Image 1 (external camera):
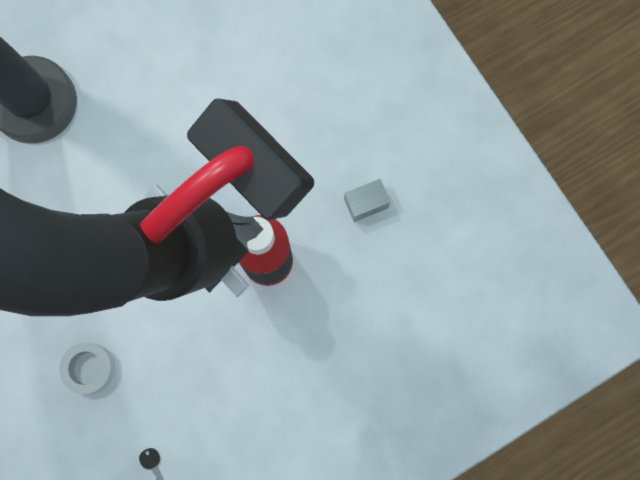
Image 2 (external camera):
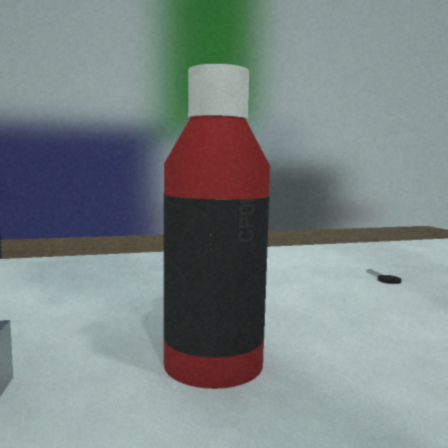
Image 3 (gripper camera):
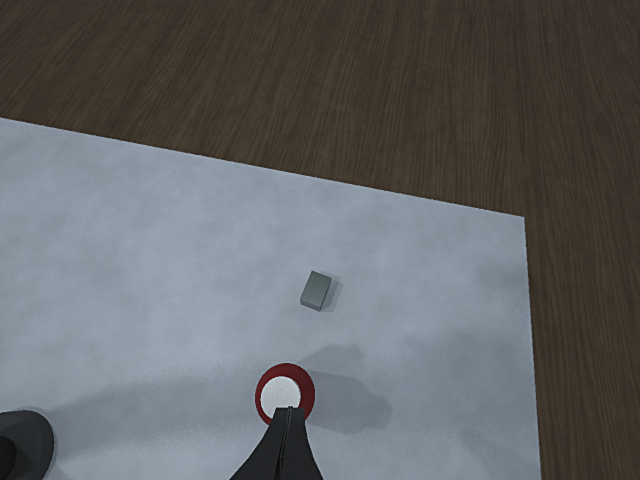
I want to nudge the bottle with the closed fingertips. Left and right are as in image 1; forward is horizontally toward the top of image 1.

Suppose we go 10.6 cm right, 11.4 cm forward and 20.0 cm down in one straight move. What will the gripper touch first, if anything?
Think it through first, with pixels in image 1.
Path of the gripper's tip: (254, 226) to (380, 154)
Height above the table: 23.0 cm to 3.0 cm
Nothing is in the way.
Answer: Nothing
